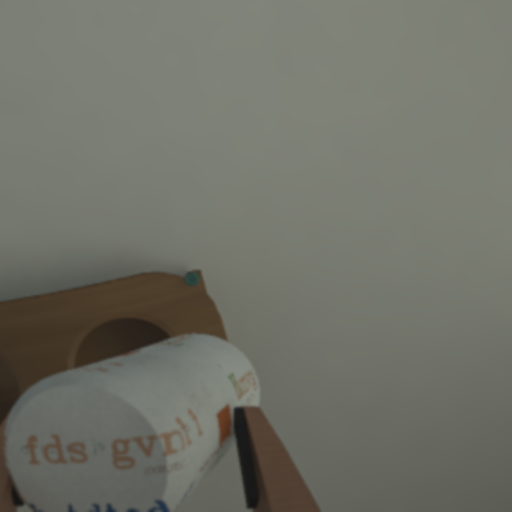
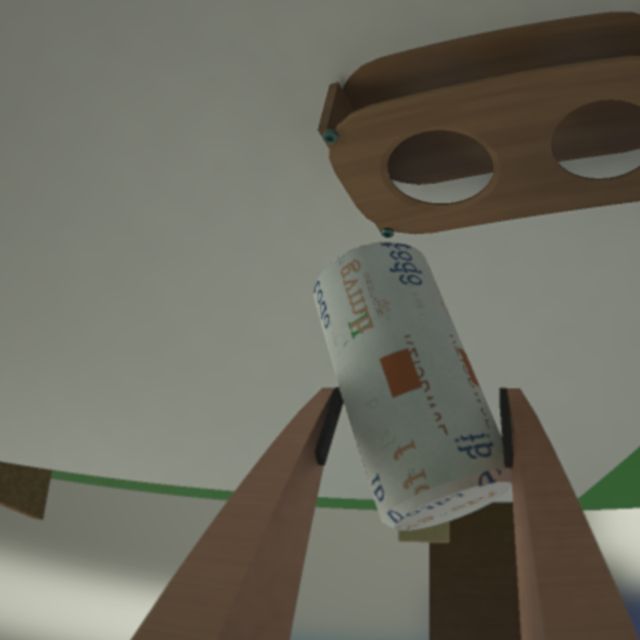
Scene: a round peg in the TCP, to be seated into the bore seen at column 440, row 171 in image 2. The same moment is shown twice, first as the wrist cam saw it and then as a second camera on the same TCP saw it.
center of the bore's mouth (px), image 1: (127, 367)
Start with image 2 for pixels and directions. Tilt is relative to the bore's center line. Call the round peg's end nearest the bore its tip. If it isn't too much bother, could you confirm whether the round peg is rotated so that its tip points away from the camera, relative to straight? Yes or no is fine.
Yes
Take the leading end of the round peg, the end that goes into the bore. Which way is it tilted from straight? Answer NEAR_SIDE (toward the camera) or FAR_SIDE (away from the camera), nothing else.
FAR_SIDE
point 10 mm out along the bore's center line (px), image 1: (126, 372)
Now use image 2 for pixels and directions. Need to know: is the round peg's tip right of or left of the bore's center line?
left
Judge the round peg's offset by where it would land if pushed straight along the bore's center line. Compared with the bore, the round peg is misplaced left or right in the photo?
Left
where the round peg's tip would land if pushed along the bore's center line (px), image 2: (381, 172)
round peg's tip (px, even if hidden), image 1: (198, 391)
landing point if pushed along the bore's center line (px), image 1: (187, 368)
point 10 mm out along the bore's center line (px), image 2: (439, 196)
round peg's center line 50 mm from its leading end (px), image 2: (433, 455)
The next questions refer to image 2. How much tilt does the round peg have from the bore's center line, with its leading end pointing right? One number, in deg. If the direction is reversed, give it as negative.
-20
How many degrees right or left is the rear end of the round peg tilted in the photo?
20° right.
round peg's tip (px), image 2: (369, 276)
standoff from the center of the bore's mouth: 37.6 mm
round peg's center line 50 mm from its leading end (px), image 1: (115, 444)
